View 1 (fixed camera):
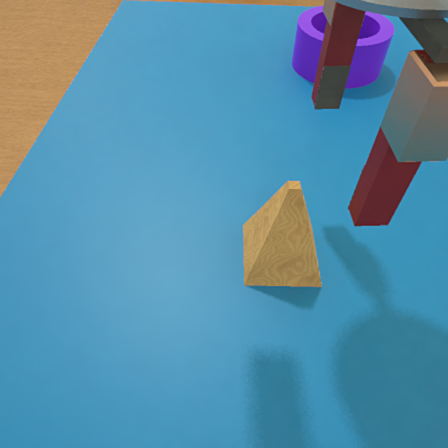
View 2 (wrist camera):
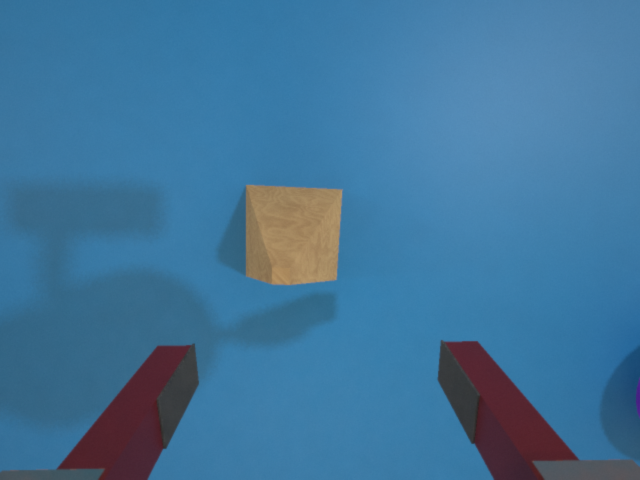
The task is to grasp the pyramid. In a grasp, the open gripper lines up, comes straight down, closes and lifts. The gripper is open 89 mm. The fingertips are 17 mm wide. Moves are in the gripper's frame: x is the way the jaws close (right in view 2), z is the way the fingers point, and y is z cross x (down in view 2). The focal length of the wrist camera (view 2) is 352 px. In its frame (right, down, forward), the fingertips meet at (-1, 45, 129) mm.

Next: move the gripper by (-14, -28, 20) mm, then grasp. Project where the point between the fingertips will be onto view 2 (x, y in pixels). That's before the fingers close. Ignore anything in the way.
(282, 271)

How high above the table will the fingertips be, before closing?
63 mm

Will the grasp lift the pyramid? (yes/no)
yes

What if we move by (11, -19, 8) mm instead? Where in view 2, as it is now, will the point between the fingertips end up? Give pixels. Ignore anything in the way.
(347, 304)

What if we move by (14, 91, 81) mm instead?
(339, 413)

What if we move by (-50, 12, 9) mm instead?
(193, 377)

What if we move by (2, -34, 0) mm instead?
(323, 274)

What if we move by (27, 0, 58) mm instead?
(367, 297)

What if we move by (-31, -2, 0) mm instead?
(232, 357)

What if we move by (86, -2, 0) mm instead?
(551, 353)
